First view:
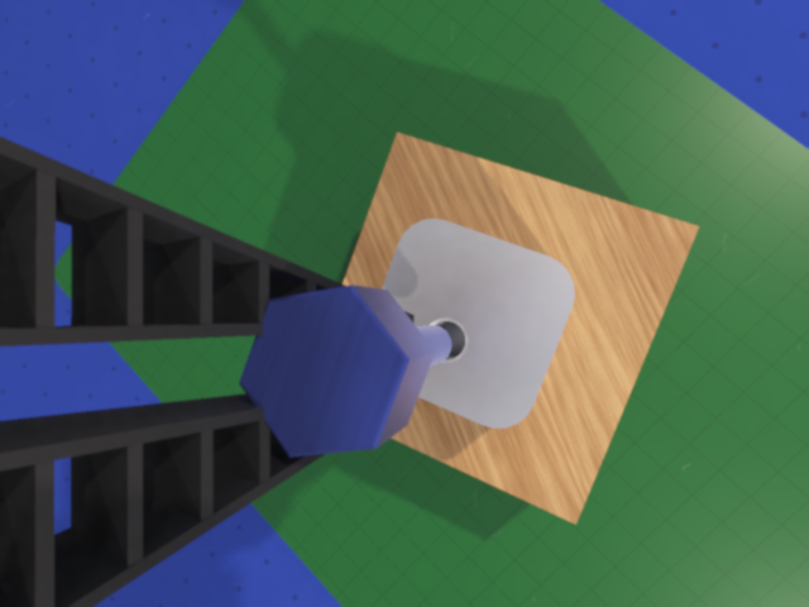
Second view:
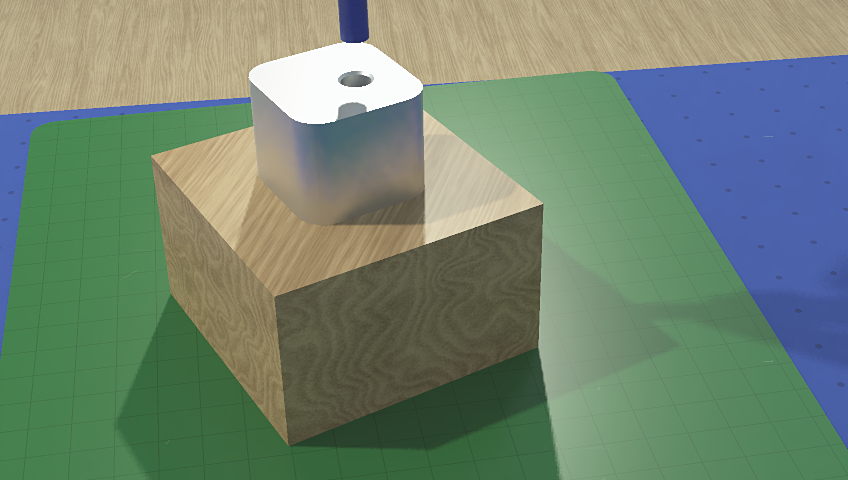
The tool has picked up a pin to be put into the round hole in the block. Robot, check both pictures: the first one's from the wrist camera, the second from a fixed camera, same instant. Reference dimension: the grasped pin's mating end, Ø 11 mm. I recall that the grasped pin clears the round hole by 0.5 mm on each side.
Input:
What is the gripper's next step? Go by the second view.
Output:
It's lined up and straight, so slide it straight in.
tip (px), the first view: [432, 344]
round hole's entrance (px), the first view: [445, 340]
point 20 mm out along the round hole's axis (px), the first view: [431, 344]
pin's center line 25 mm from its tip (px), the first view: [410, 350]
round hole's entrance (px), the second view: [356, 78]
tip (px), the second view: [354, 37]
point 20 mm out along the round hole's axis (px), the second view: [353, 31]
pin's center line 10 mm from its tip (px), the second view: [353, 12]
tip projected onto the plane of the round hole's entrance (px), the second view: [356, 78]
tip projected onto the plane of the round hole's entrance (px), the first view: [444, 341]
